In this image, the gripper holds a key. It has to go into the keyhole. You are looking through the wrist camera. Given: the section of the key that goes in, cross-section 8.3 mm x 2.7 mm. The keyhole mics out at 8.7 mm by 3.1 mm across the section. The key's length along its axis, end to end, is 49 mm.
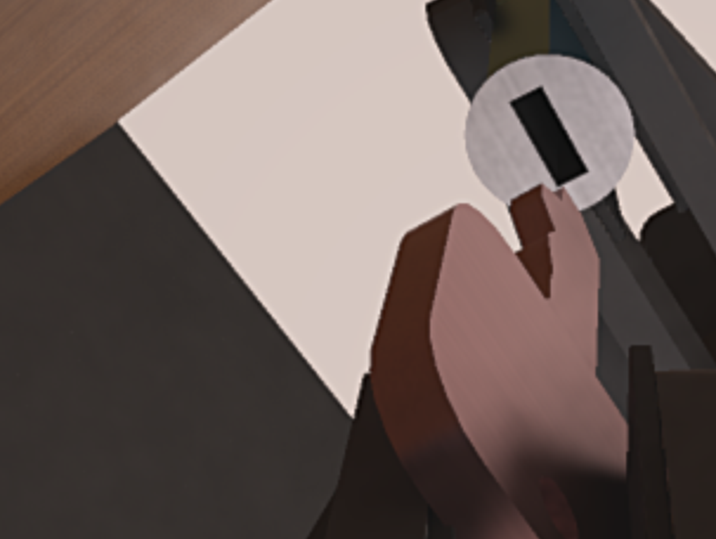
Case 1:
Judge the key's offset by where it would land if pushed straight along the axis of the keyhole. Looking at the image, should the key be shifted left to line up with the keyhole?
Yes
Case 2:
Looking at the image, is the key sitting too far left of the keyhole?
No
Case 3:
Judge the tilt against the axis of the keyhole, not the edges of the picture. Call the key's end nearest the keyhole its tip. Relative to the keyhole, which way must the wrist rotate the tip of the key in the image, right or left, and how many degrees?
Left, 1.8 degrees
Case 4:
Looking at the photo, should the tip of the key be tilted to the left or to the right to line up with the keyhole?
To the left.
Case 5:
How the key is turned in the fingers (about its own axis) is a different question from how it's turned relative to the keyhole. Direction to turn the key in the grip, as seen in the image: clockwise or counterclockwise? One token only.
clockwise
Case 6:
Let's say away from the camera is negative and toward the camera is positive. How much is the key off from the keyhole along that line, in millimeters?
+0.6 mm
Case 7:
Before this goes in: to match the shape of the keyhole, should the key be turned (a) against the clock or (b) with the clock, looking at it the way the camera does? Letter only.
b
